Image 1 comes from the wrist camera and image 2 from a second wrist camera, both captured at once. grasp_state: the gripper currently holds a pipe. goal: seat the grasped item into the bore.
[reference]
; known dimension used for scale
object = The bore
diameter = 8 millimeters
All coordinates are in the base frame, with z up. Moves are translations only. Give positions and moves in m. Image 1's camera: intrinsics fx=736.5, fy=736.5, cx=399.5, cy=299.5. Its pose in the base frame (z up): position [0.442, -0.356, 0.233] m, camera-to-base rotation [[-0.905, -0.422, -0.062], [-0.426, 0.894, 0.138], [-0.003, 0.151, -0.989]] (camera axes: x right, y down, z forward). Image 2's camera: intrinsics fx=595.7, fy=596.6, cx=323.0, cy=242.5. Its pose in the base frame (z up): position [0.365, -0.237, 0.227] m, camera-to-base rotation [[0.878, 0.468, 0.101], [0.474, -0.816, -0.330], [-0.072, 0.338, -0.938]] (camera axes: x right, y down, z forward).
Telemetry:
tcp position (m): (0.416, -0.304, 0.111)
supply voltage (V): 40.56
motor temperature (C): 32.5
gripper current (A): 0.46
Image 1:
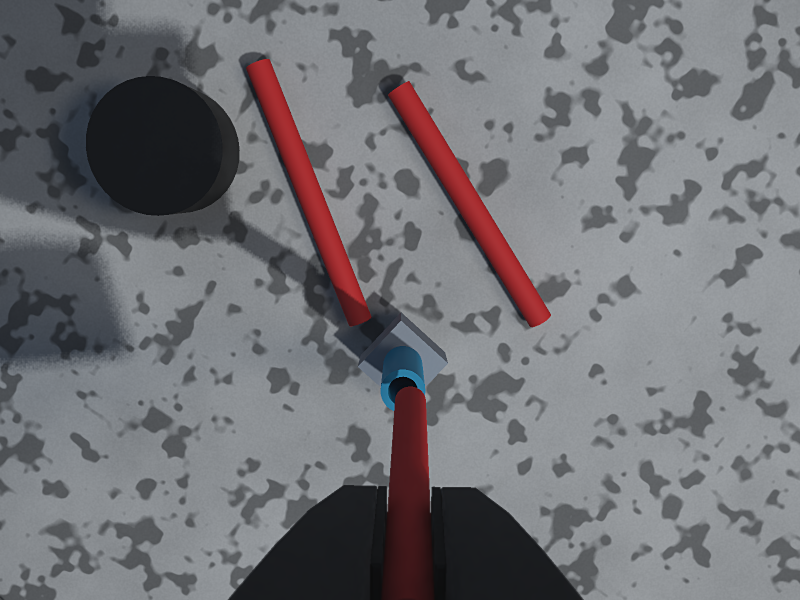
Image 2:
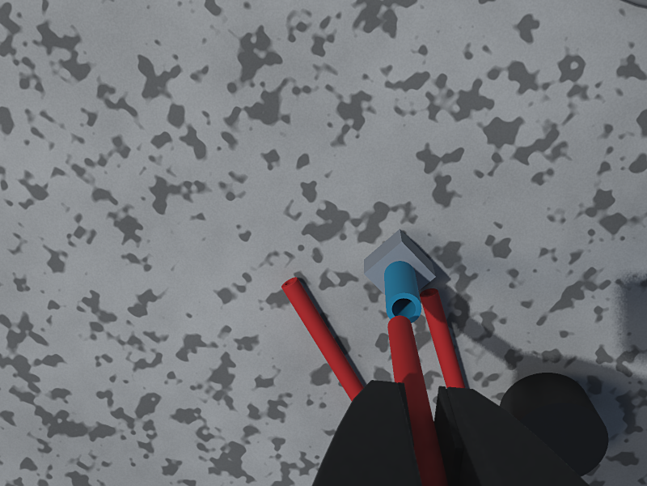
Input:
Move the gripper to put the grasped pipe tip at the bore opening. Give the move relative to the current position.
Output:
(0.001, 0.001, -0.012)
